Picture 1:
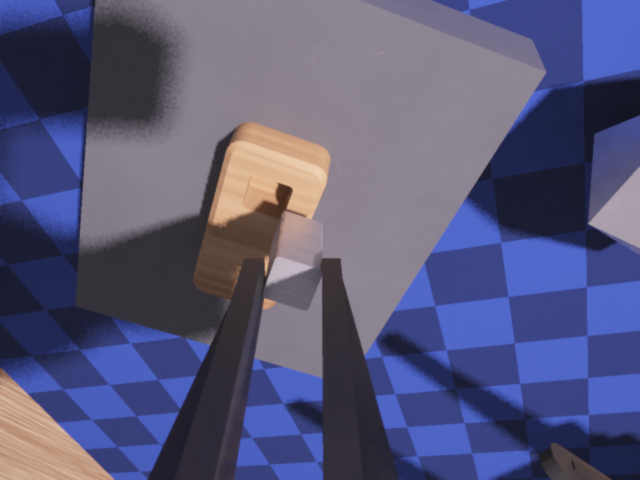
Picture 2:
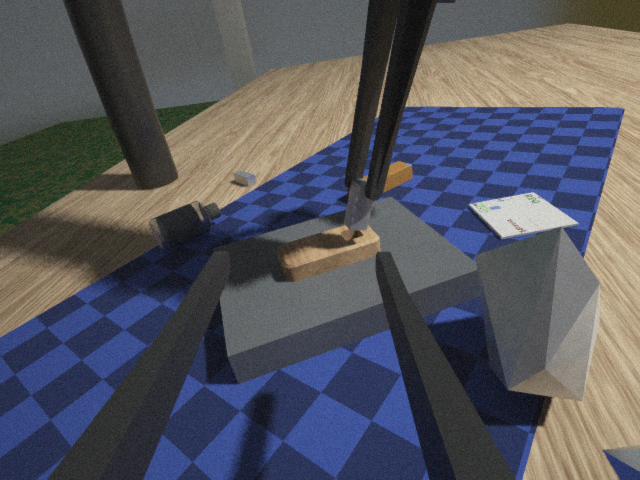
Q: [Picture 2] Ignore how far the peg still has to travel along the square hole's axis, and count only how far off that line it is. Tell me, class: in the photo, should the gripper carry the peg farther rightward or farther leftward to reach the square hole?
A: It should carry it farther leftward.
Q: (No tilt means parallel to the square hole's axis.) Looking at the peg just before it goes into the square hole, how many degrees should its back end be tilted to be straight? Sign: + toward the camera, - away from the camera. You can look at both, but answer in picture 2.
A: +5.5°
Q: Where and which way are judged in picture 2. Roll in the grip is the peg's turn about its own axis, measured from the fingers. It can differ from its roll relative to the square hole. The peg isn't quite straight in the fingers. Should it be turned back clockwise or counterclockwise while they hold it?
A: It should be turned back counterclockwise, 19.7 degrees.
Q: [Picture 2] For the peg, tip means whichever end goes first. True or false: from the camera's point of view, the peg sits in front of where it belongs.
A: True
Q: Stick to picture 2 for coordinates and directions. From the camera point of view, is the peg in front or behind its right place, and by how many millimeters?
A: In front, 10.2 mm
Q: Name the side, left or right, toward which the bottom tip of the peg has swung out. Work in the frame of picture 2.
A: left
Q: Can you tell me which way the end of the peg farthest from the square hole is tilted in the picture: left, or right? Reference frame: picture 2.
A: Right
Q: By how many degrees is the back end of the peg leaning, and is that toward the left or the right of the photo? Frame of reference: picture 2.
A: 16.8°, toward the right.
